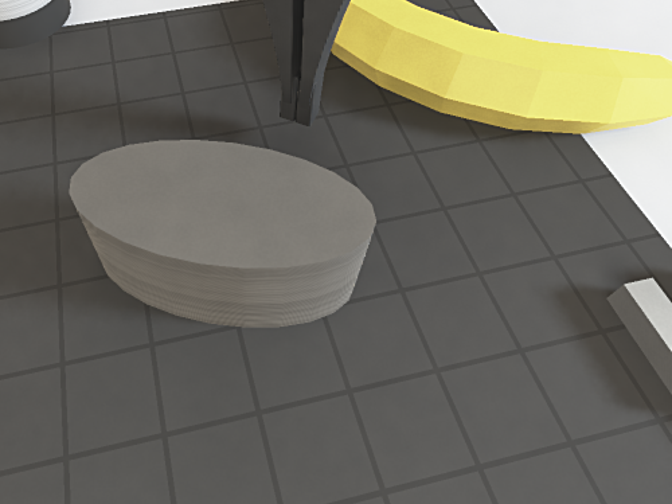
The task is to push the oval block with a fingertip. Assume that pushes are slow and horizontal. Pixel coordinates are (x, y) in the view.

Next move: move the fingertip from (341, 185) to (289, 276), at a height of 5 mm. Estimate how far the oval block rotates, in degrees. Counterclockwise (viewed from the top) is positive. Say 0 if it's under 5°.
-27
